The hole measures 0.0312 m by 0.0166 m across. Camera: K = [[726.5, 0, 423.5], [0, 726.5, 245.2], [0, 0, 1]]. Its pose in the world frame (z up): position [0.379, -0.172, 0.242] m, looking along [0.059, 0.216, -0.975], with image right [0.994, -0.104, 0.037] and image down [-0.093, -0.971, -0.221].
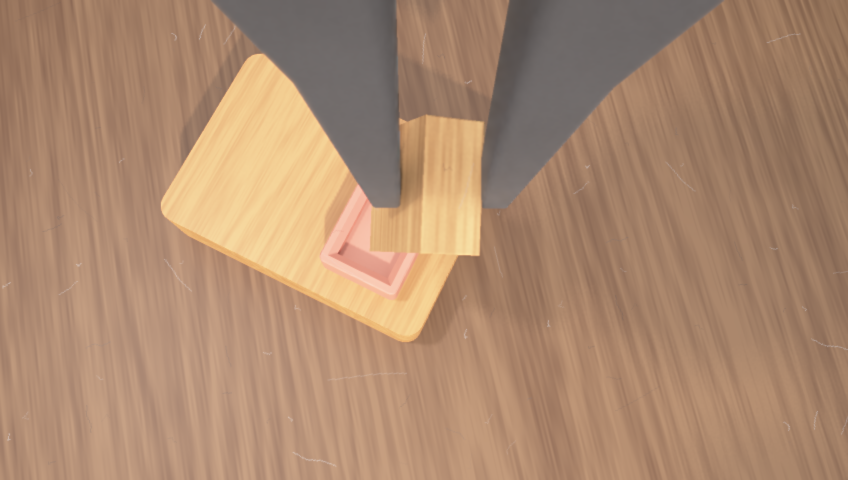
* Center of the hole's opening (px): (386, 218)
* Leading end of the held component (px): (397, 194)
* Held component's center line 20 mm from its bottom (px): (431, 189)
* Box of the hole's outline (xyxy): [336, 162, 434, 277]
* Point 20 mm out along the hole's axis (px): (385, 199)
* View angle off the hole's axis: 15°
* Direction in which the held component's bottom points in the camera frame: [-0.41, -0.01, 0.91]
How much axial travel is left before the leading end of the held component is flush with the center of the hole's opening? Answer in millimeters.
Hard to tell from nearly end-on: about 29 to 51 mm. A look from the side would settle it.
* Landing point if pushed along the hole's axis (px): (397, 232)
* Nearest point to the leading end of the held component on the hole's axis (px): (384, 177)
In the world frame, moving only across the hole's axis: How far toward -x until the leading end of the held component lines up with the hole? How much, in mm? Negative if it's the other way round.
2.9
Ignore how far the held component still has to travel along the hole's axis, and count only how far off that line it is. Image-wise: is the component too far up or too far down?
Too far down
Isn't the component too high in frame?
No
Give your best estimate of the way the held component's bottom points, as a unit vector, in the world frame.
[-0.35, 0.25, -0.90]
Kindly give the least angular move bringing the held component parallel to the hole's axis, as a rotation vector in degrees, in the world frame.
[-15, -21, 0]
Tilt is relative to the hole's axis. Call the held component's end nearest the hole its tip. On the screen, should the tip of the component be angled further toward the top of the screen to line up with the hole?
No
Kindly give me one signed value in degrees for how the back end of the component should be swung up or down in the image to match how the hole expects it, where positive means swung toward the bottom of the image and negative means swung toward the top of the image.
-12°
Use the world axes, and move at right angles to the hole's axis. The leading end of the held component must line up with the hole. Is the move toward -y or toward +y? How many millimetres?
4.6 mm +y
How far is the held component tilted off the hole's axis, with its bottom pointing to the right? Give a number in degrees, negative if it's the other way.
-22
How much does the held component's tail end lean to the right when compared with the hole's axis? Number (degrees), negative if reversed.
22
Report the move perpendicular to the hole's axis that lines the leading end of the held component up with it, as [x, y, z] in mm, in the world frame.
[-2.9, 4.6, 0.0]
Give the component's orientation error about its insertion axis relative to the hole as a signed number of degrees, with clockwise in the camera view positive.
-27°
